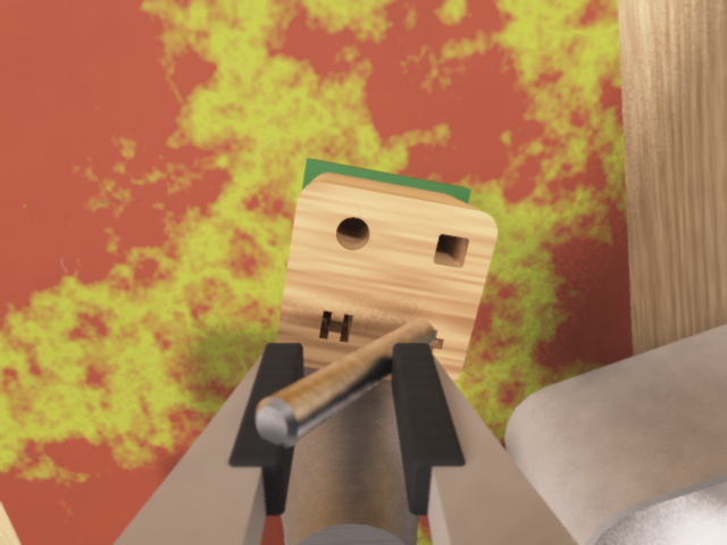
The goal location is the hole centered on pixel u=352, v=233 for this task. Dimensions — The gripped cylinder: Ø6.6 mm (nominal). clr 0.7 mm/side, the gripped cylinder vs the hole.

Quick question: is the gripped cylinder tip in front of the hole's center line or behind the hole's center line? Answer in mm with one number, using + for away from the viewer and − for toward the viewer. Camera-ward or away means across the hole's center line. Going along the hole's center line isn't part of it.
23
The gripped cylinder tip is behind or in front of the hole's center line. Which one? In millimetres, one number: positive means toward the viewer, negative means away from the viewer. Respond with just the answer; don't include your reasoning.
-23
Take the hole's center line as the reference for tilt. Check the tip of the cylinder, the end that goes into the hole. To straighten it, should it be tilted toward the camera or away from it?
Toward the camera
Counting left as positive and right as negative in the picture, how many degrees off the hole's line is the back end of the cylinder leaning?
26°
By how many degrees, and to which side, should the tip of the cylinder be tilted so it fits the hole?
26° to the left
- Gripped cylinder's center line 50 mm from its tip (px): [278, 421]
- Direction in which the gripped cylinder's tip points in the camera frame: [0.48, -0.10, 0.87]
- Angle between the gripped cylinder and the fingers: 33°
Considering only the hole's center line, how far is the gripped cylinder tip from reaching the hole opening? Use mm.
Unclear when looking along the axis: probably 10 to 22 mm. A side view would help.
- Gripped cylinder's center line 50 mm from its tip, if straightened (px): [491, 506]
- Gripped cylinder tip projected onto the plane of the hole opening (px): [414, 311]
